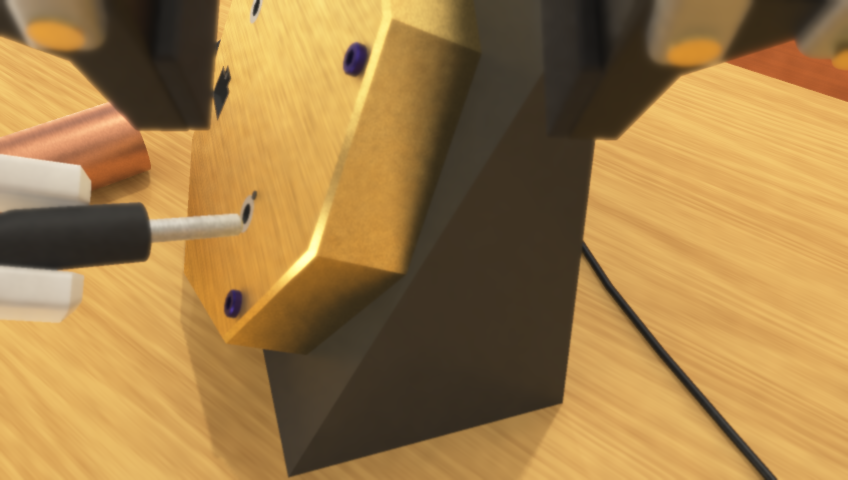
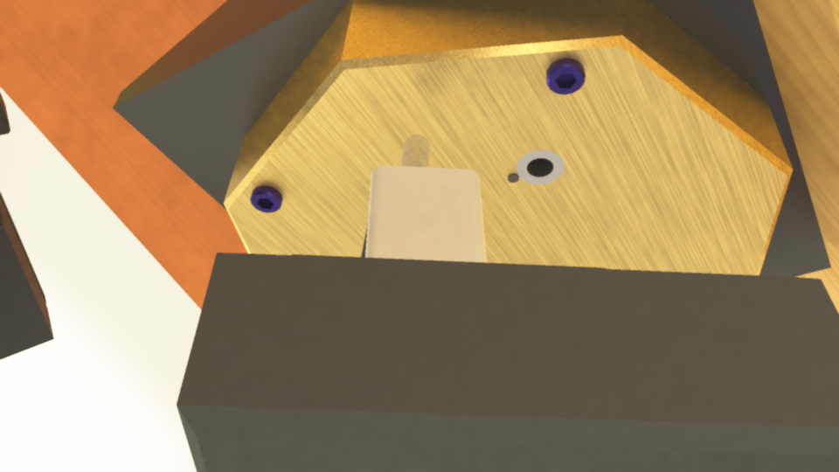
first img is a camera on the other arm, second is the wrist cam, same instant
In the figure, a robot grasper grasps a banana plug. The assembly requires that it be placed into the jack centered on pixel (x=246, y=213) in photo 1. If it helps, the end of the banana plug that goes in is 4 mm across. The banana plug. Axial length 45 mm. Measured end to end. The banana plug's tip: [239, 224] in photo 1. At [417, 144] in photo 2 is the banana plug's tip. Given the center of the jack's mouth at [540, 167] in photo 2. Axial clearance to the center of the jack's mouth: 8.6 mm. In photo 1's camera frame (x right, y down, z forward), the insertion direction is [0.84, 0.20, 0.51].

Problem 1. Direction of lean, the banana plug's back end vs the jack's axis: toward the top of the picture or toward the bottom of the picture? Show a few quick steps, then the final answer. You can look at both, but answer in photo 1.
Tip at [239, 224]
30 mm back along its center line: [67, 237]
If it were straight, that would be at [67, 186]
The difference has a component of 49.7 px toward the bottom of the picture
At about 6.09 px/mm, that's 49.7 / 6.09 = 8.2 mm
Its back end leans asin(8.2 / 30) = 16° that way, so its tip points toward the top of the picture
So: down
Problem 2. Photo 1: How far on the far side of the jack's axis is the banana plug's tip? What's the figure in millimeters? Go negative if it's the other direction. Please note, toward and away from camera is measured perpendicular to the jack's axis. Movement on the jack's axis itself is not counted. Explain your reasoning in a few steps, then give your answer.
Photo 1: tip at [239, 224], jack at [246, 213]
Photo 2: tip at [417, 144], jack at [540, 167]
Let g be the gap along the axis, d the offset away from photo 1's camera, and s the offset downward in photo 1
s ≈ 2.3 mm
In photo 1 it looks 0.7 mm out along the axis: 0.95 g + 0.31 d = 0.7
In photo 2 it looks -18.4 mm across the axis (right is positive): 0.83 d + 0.56 s = -18.4
Solving: g = 8.5 mm, d = -23.7 mm
So: -23.7
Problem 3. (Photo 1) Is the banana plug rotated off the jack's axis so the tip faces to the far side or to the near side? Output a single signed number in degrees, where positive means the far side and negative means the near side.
7
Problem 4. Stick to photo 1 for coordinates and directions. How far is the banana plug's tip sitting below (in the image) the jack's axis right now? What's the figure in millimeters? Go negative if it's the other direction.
2.3
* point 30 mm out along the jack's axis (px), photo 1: [101, 180]
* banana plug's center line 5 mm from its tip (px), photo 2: [415, 159]
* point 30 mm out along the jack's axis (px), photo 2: [549, 310]
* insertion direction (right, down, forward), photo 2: [0.06, -0.76, 0.65]
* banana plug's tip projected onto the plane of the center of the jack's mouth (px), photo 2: [420, 108]
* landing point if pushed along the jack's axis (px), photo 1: [283, 234]
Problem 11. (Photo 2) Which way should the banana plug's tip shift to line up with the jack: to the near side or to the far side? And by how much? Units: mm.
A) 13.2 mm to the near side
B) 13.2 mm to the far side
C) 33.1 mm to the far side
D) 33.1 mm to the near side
B
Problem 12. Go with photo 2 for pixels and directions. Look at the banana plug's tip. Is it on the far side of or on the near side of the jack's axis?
near side
